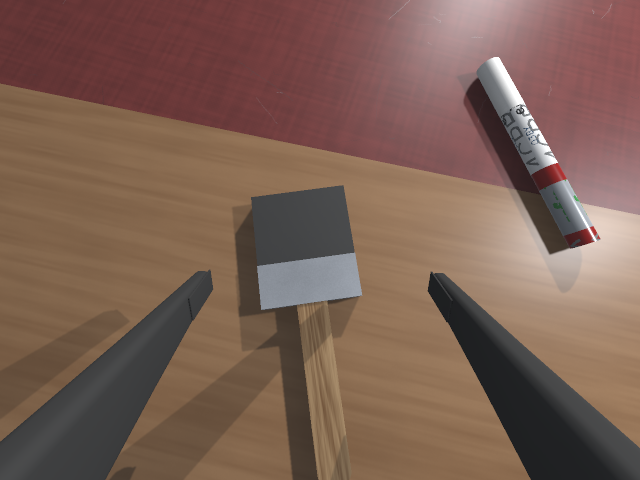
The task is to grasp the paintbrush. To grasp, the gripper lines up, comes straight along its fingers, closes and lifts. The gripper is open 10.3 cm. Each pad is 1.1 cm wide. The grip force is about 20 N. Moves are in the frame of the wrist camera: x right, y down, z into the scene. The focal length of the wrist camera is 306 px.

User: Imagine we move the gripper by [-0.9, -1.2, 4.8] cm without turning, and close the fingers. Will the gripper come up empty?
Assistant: No.

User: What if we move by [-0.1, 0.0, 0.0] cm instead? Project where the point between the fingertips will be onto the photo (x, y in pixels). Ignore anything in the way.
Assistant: [317, 280]

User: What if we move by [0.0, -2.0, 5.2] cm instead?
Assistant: [320, 239]

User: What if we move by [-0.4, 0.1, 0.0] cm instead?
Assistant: [312, 282]

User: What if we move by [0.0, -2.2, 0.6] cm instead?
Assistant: [320, 235]

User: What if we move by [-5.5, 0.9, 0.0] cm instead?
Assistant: [205, 299]

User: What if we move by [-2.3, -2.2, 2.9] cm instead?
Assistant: [280, 234]

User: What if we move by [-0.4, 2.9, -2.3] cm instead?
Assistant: [311, 362]
